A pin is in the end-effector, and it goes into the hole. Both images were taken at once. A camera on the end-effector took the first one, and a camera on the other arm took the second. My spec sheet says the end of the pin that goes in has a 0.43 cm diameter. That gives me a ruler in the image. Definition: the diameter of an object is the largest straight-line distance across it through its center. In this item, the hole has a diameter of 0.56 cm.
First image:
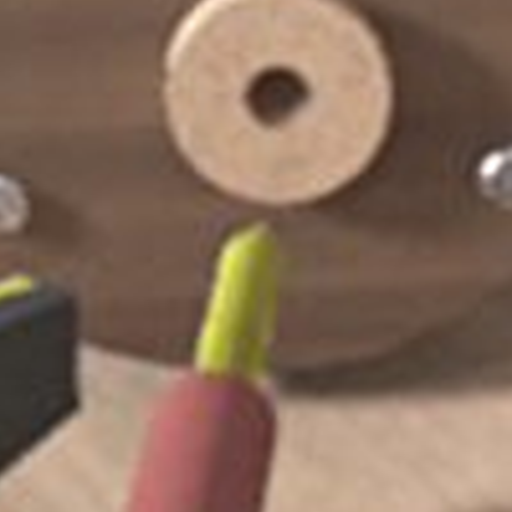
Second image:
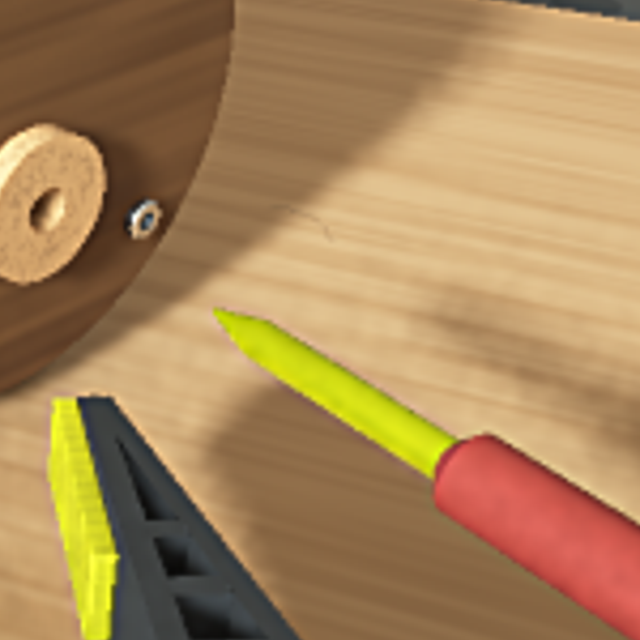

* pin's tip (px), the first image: [263, 227]
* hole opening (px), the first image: [278, 97]
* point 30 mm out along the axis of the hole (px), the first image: [281, 243]
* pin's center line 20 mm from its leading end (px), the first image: [235, 340]
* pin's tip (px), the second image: [214, 310]
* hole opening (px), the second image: [47, 210]
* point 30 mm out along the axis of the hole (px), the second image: [246, 319]
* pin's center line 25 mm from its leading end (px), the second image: [397, 428]
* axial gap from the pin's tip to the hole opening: 26.8 mm
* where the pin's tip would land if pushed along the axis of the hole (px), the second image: [38, 213]
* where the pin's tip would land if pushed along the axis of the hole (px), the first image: [262, 98]
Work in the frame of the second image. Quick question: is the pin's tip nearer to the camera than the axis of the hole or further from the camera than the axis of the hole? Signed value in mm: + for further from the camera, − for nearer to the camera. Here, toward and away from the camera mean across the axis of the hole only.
-1.1
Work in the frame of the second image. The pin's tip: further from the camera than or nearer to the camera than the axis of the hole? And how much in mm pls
1.1 mm nearer
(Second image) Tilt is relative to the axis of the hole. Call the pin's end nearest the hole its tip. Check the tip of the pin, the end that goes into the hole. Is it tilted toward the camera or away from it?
Away from it
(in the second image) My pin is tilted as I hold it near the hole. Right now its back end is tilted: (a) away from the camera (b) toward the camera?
b
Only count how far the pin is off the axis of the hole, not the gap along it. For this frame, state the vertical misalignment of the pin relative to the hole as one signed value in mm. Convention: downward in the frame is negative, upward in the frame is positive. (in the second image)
-0.8 mm
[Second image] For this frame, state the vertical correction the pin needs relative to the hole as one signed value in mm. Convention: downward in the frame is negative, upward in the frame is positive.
+0.8 mm
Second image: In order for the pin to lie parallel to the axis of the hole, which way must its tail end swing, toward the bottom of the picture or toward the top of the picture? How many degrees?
3 degrees up
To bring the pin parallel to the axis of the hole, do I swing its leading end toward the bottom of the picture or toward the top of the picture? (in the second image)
down
